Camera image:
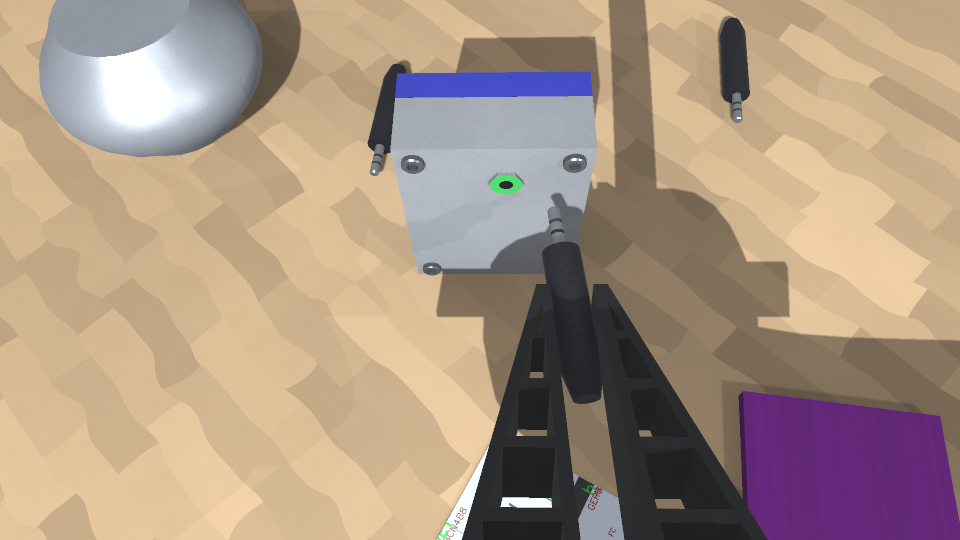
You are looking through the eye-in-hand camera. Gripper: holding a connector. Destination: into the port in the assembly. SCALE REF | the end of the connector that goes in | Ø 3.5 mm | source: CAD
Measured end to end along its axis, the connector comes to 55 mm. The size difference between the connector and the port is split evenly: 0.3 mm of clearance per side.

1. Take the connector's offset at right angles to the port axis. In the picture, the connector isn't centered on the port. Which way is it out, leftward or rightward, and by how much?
Rightward, 13 mm

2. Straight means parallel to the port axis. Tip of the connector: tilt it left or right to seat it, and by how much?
Right by 6°
